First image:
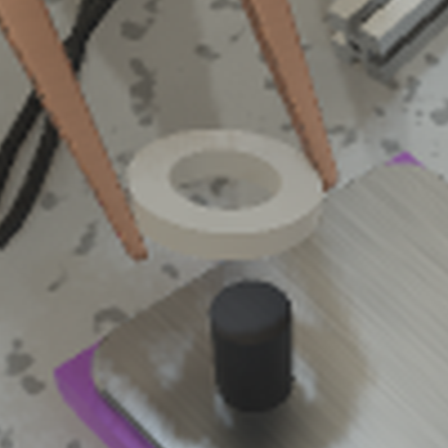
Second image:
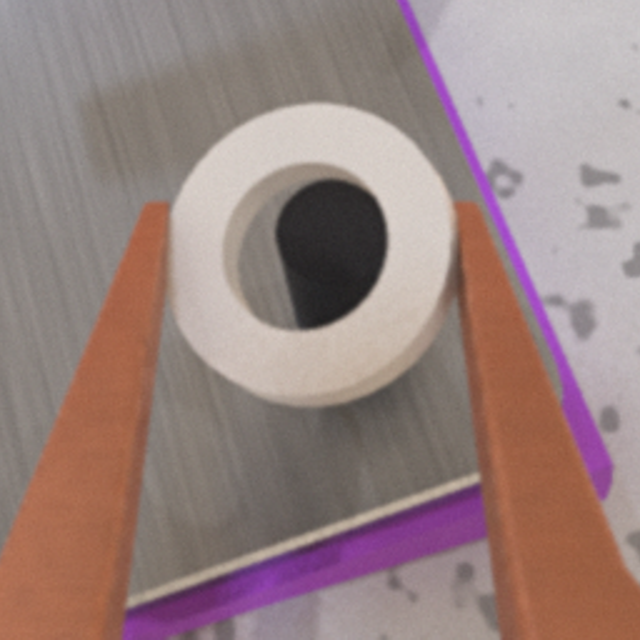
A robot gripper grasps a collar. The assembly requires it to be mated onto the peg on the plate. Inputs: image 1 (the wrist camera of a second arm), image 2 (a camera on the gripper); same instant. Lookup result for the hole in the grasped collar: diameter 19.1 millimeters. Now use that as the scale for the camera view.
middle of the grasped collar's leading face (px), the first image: [224, 206]
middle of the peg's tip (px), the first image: [250, 311]
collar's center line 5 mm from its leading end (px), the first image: [225, 182]
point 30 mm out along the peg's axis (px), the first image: [242, 196]
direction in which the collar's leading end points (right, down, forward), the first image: [-0.17, 0.81, 0.57]
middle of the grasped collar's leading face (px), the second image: [318, 259]
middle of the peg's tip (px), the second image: [333, 229]
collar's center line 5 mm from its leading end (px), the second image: [306, 247]
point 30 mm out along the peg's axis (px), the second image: [308, 100]
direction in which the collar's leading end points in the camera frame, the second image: [0.27, 0.43, 0.86]
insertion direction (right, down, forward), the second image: [0.10, 0.61, 0.79]
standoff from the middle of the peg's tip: 15.4 mm
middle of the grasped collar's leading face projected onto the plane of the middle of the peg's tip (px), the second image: [331, 319]
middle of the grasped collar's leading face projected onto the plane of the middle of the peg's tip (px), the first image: [228, 263]
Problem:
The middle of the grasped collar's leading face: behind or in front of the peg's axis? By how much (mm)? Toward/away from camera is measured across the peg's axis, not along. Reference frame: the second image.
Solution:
11.6 mm in front
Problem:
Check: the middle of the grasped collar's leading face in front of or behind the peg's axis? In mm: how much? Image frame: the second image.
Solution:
11.6 mm in front
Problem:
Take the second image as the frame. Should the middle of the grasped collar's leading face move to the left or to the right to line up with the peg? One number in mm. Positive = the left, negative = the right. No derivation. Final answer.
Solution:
-2.5
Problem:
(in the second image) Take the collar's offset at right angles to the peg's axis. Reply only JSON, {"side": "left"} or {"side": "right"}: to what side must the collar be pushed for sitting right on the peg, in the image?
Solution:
{"side": "right"}
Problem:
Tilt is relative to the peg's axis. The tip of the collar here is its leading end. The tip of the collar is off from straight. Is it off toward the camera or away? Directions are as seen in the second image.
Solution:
away
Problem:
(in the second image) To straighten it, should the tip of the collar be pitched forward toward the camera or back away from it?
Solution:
The tip should be pitched forward toward the camera.
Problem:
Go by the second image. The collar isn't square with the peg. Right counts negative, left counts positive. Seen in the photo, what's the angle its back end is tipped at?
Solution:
12°
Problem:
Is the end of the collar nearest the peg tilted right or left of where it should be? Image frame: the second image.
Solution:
right
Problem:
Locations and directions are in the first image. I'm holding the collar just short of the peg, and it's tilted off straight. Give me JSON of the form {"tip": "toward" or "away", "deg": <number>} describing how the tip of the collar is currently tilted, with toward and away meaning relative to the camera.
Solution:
{"tip": "toward", "deg": 14}
